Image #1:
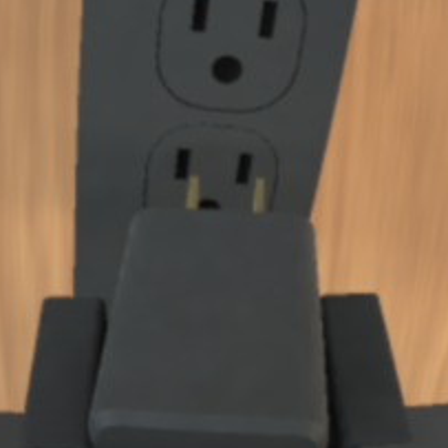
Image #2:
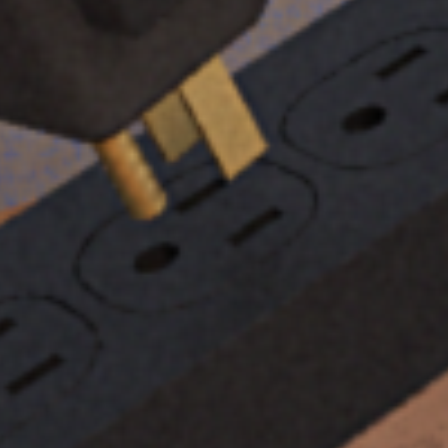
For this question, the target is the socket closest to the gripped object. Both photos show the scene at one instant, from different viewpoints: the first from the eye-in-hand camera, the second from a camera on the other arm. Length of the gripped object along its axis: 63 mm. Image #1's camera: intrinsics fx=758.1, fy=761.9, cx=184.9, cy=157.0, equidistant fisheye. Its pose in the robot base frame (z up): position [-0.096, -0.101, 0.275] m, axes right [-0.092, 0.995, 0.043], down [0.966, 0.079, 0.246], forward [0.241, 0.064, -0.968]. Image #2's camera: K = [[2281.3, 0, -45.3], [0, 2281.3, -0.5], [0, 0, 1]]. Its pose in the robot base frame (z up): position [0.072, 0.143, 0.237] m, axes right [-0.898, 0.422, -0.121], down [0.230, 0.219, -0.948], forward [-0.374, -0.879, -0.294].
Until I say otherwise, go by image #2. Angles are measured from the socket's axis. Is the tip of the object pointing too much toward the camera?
Yes

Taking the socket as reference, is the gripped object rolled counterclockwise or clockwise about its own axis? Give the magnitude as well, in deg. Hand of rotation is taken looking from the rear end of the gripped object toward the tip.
Counterclockwise, 6°

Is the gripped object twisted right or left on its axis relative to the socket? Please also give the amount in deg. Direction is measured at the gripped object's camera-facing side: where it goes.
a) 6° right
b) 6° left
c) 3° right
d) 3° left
a

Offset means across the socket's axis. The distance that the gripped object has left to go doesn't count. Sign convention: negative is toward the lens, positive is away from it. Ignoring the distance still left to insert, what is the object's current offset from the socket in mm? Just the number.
-2

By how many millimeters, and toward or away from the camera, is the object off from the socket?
2 mm toward the camera.
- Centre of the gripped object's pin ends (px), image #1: (226, 209)
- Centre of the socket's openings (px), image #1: (210, 187)
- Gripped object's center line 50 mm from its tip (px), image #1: (211, 414)
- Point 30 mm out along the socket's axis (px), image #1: (217, 281)
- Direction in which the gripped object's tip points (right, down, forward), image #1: [0.08, -0.56, 0.82]
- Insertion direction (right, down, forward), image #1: [-0.01, -0.52, 0.85]
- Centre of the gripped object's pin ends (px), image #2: (185, 181)
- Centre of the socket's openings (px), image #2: (194, 232)
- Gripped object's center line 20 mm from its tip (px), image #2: (111, 46)
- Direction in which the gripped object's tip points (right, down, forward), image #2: [0.47, 0.82, 0.33]
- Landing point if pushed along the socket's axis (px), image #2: (209, 237)
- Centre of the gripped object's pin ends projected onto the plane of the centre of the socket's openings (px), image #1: (223, 186)
